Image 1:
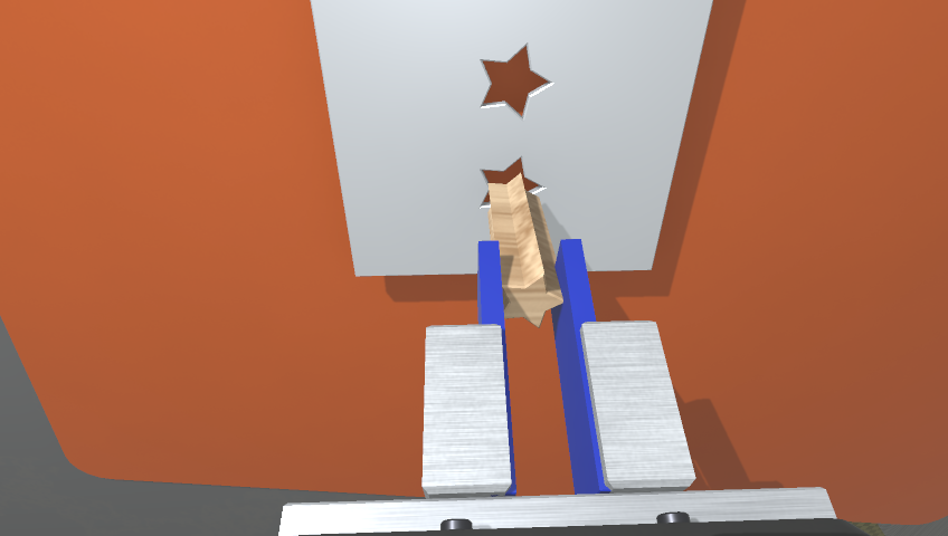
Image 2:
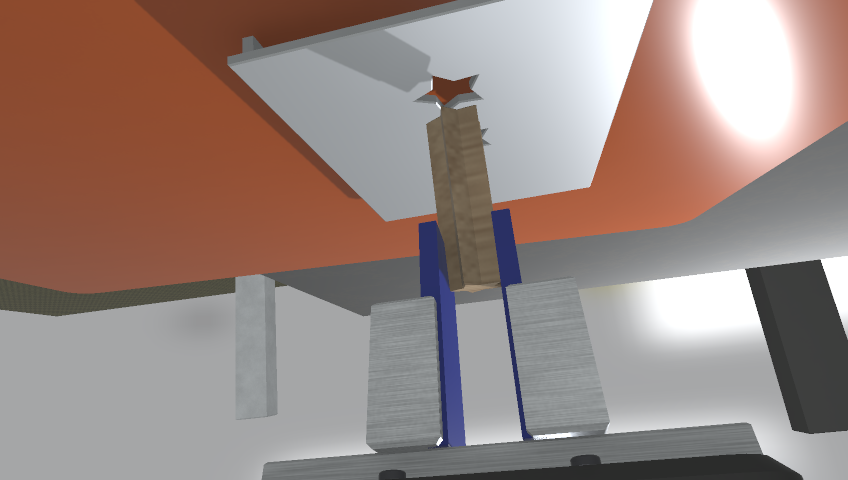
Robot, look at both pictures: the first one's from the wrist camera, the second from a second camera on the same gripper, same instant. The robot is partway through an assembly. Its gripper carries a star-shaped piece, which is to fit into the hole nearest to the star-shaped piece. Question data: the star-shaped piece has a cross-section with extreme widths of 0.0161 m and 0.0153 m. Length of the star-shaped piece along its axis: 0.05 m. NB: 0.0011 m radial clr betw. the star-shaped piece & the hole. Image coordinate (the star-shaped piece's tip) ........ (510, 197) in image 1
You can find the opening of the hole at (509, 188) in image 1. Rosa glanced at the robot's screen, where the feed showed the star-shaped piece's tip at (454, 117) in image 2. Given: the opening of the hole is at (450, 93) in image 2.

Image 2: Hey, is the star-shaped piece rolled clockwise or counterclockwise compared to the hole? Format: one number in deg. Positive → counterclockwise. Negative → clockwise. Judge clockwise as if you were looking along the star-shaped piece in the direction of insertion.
0
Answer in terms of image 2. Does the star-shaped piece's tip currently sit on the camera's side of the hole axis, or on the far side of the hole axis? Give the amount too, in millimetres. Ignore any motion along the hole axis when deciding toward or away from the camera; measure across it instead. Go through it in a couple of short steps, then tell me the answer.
Image 2: tip at (454, 117), hole at (450, 93)
Image 1: tip at (510, 197), hole at (509, 188)
Let g be the gap along the axis, d the offset away from image 2's camera, and s the offset to the right in image 2
s ≈ 0.2 mm
In image 2 it looks 6.6 mm out along the axis: 0.85 g + 0.53 d = 6.6
In image 1 it looks 2.6 mm out along the axis: 0.46 g - 0.85 d - 0.24 s = 2.6
Solving: g = 7.3 mm, d = 0.8 mm
Answer: Far side, 0.8 mm
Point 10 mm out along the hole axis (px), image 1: (511, 204)
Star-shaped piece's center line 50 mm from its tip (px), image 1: (530, 302)
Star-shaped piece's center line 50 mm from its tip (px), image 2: (477, 287)
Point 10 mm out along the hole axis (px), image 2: (454, 124)
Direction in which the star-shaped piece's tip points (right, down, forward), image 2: [-0.11, -0.96, 0.27]
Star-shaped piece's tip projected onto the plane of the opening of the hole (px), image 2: (451, 95)
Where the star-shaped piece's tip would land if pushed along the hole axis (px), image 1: (508, 186)
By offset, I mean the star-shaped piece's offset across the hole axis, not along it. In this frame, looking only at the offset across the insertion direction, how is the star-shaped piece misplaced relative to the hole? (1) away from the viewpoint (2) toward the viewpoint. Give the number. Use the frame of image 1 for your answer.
2
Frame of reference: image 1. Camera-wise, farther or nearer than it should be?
Nearer
